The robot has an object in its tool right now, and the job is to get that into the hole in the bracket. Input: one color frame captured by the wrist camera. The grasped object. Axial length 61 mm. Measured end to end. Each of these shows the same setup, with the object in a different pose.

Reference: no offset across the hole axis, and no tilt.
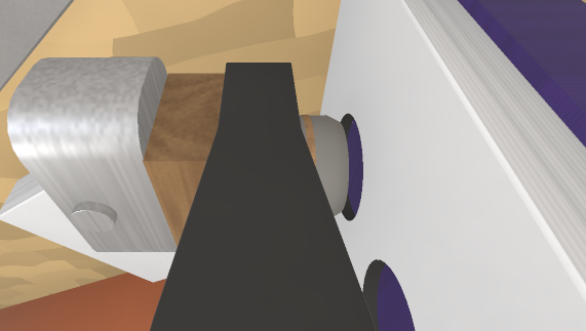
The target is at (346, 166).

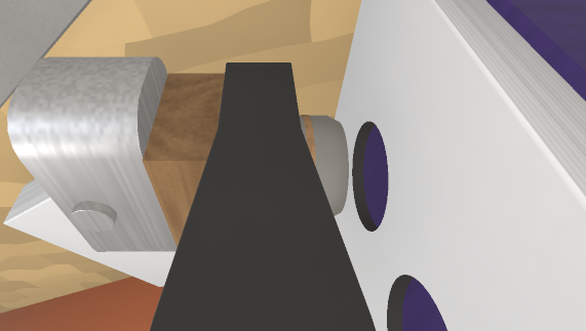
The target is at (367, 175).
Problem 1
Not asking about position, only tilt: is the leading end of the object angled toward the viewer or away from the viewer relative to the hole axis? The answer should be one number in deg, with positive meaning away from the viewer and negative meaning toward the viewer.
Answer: 0
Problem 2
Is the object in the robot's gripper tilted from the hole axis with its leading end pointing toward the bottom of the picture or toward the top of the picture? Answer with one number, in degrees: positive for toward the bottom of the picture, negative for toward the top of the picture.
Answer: 0
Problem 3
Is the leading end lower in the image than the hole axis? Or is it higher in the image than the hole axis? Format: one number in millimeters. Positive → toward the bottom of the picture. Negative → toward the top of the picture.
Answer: -2
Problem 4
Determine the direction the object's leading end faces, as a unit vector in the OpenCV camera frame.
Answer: [1.00, 0.00, 0.00]

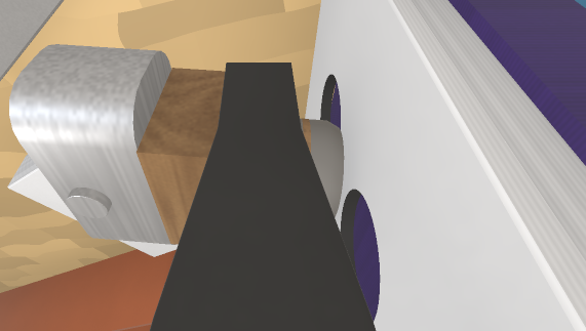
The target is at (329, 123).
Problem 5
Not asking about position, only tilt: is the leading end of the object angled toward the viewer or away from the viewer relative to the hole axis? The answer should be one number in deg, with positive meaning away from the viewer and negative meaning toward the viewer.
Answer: -2
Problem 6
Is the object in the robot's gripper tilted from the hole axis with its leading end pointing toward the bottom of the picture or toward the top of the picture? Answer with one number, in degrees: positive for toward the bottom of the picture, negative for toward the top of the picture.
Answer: +4
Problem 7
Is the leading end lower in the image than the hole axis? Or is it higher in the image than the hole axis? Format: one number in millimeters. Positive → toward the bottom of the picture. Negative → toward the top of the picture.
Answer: +13
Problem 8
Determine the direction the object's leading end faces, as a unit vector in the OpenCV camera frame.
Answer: [1.00, 0.07, -0.04]

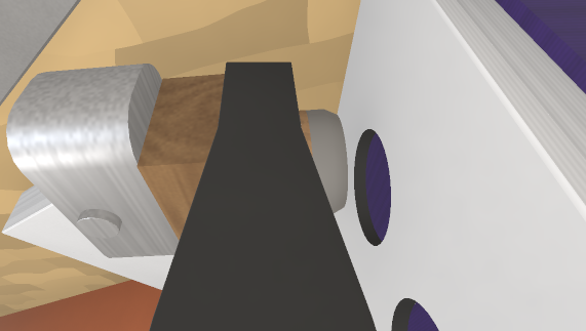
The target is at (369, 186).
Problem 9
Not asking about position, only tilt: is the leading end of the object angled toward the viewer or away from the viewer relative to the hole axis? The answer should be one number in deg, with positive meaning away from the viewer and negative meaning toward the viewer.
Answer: -3
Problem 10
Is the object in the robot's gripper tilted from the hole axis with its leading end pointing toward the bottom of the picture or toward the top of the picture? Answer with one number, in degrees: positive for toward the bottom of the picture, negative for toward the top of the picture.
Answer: -2
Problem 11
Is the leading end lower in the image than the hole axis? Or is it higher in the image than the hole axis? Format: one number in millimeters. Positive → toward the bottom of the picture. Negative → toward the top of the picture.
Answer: -6
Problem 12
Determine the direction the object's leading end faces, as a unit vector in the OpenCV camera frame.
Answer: [1.00, -0.06, -0.06]

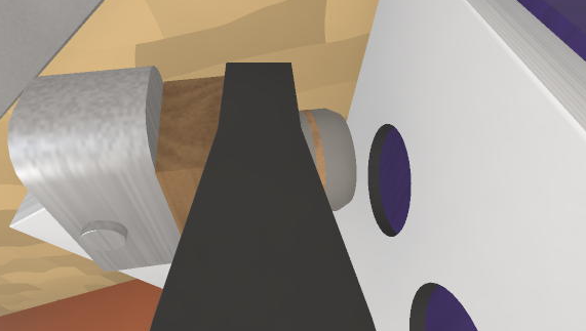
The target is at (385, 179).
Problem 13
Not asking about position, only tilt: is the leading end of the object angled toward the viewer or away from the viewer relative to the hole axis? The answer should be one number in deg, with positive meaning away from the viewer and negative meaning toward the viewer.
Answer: +3
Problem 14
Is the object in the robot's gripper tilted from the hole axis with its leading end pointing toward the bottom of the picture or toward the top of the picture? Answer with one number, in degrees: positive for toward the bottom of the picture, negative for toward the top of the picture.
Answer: -6
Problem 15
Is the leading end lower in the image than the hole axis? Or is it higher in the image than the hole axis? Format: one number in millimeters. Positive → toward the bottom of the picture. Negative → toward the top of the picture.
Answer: -5
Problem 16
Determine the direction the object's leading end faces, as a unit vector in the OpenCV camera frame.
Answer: [0.99, -0.11, 0.07]

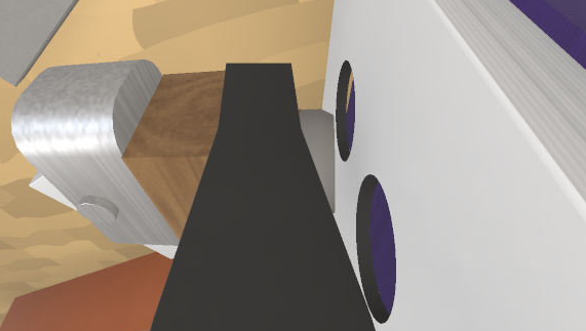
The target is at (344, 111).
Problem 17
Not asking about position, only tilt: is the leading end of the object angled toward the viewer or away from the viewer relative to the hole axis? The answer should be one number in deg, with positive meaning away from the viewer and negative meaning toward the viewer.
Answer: -8
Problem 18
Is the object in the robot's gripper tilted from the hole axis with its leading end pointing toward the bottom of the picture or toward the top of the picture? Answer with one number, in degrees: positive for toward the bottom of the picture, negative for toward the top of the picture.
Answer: -1
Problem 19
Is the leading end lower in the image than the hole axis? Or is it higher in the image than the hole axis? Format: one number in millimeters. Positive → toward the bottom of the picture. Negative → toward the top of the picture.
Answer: +12
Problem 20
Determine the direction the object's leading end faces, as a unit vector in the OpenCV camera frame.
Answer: [0.98, -0.01, -0.20]

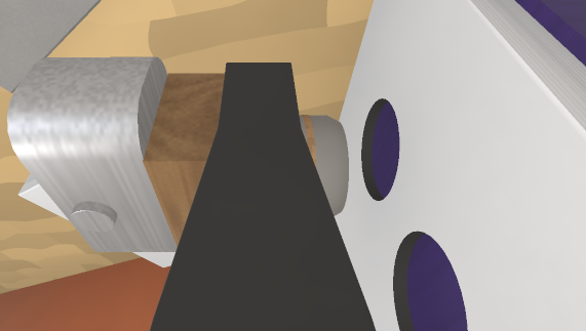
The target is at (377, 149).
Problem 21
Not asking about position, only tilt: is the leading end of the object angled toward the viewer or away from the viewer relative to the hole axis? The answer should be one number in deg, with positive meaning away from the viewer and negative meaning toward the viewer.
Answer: -1
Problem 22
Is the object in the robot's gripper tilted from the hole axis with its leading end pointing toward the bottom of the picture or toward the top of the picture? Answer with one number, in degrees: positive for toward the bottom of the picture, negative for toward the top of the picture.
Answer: -2
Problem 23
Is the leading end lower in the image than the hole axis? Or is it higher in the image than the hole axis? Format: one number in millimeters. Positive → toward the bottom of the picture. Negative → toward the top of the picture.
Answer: +5
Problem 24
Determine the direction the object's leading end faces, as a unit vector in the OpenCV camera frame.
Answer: [1.00, 0.00, 0.00]
